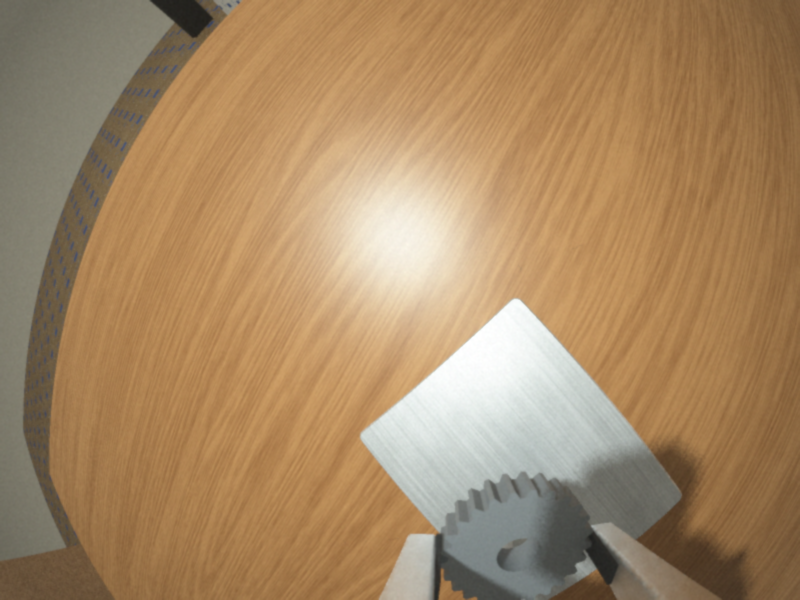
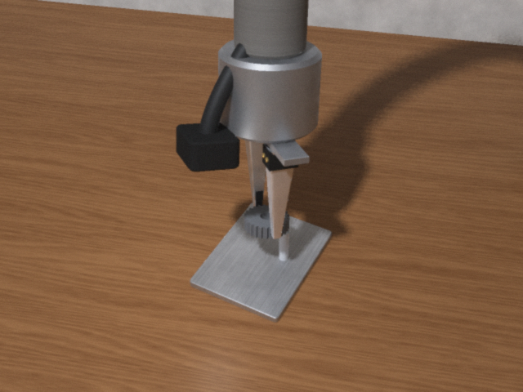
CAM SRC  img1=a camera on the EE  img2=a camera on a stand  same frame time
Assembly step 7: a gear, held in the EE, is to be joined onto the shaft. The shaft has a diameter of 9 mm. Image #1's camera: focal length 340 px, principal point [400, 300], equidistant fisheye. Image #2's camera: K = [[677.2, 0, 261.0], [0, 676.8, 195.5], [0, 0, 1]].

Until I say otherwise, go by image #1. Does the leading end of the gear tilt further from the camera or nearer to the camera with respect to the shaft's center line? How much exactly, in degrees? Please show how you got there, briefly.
Leading end at [511, 532]
10 mm back along its center line: [518, 552]
If it were straight, that would be at [511, 550]
The difference has a component of 2.8 px further from the camera
At about 3.01 px/mm, that's 2.8 / 3.01 = 0.9 mm
Its rear end leans asin(0.9 / 10) = 5° that way, so its leading end points nearer to the camera
=> Nearer, 5°
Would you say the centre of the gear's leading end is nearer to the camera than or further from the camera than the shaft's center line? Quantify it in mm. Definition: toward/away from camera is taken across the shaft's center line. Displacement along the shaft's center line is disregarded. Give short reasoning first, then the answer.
Image #1: leading end at [511, 532], shaft at [498, 560]
Image #2: leading end at [266, 226], shaft at [284, 231]
Let g be the gap along the axis, d the offset away from image #1's camera, and s the offset to the right in image #1
s ≈ 3.5 mm
In image #1 it looks -8.6 mm out along the axis: 0.56 g + 0.83 d - 0.02 s = -8.6
In image #2 it looks -16.2 mm across the axis (right is positive): 0.9 d - 0.44 s = -16.2
Solving: g = 8.9 mm, d = -16.3 mm
=> Nearer, 16.3 mm
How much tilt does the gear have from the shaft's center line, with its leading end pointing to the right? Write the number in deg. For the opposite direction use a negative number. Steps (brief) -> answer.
Leading end at [511, 532]
10 mm back along its center line: [518, 552]
If it were straight, that would be at [511, 550]
The difference has a component of 7.4 px to the right
At about 3.84 px/mm, that's 7.4 / 3.84 = 1.9 mm
Its rear end leans asin(1.9 / 10) = 11° that way, so its leading end points to the left
=> -11
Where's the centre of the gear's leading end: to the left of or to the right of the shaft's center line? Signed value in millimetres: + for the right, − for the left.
3.5
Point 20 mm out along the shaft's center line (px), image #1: [493, 597]
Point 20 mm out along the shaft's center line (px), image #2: [285, 215]
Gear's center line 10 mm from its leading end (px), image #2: [266, 217]
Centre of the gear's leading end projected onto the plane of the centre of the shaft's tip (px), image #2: [266, 233]
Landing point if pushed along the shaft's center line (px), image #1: [512, 519]
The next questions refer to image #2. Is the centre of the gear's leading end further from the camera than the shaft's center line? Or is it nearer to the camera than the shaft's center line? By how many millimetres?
Nearer, 3.8 mm
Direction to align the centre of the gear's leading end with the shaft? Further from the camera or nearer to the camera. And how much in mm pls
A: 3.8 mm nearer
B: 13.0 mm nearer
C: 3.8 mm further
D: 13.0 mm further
C
